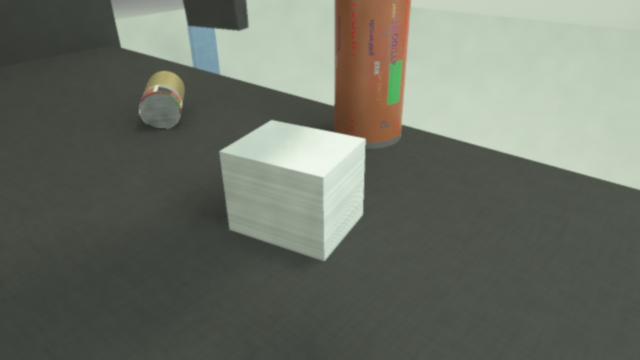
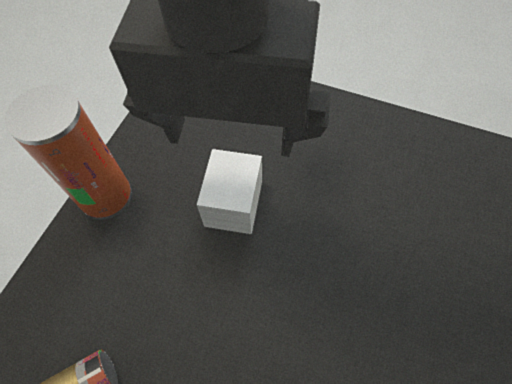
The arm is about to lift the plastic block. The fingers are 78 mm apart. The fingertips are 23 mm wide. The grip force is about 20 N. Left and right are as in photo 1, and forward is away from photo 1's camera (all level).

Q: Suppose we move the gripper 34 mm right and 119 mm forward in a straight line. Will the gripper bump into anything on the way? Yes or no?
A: Yes
